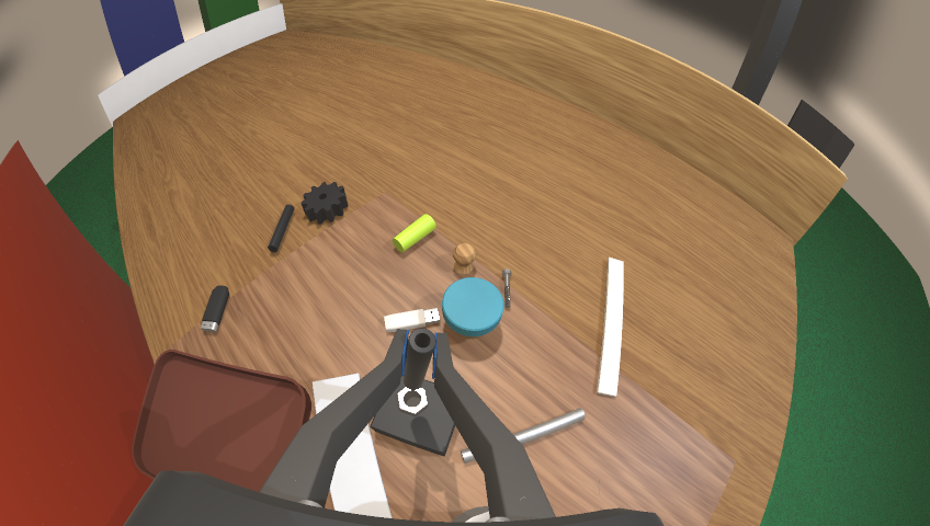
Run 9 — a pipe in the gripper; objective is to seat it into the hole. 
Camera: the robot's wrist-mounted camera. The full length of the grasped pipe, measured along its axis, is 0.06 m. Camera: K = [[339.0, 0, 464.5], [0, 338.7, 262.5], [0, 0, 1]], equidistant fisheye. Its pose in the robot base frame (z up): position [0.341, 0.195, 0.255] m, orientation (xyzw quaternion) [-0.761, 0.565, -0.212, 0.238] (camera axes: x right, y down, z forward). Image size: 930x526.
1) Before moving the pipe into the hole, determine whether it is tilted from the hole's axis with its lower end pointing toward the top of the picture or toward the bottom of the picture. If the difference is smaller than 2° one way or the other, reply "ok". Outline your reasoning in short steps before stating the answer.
Lower end at [413, 380]
50 mm back along its center line: [420, 349]
If it were straight, that would be at [404, 347]
The difference has a component of 0.7 px toward the bottom of the picture
At about 2.05 px/mm, that's 0.7 / 2.05 = 0.3 mm
Its top leans asin(0.3 / 50) = 0° that way
Answer: ok

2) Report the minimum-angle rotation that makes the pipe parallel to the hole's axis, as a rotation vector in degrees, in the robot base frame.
[-8, -2, 0]

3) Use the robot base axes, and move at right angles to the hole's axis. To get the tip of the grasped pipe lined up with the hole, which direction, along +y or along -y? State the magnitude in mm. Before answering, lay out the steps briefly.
Move right ≈ -3.9 mm, along [0.27, -0.96, 0.00]
Move toward the bottom of the picture ≈ 1.3 mm, along [-0.96, -0.27, 0.00]
y: -3.9 × -0.96 + 1.3 × -0.27 = 3.4 mm
Answer: +y, 3.4 mm

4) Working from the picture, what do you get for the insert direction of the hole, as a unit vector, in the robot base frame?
[0.00, 0.00, -1.00]

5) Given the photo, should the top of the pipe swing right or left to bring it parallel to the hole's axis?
Left

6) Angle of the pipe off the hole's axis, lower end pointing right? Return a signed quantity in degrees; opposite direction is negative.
-8

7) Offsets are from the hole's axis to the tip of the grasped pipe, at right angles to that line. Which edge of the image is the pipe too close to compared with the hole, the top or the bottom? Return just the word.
top

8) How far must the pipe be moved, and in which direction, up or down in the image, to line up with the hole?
1.3 mm down

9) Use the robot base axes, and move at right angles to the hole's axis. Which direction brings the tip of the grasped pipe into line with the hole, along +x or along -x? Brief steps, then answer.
Move right ≈ -3.9 mm, along [0.27, -0.96, 0.00]
Move toward the bottom of the picture ≈ 1.3 mm, along [-0.96, -0.27, 0.00]
x: -3.9 × 0.27 + 1.3 × -0.96 = -2.3 mm
Answer: -x

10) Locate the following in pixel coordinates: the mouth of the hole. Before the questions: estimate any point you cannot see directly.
[412, 398]

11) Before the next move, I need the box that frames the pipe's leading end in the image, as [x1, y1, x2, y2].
[403, 371, 423, 390]

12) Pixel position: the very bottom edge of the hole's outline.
[411, 407]

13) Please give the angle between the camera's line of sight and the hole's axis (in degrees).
15°

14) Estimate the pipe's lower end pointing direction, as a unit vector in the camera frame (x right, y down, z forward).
[-0.20, 0.59, 0.79]

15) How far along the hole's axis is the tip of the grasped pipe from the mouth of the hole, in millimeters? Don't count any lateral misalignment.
Can't tell exactly when looking along the axis: about 33 to 57 mm. A look from the side would help.

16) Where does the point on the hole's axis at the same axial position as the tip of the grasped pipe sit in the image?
[406, 382]

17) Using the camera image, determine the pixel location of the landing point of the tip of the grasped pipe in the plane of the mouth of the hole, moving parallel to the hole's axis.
[418, 397]
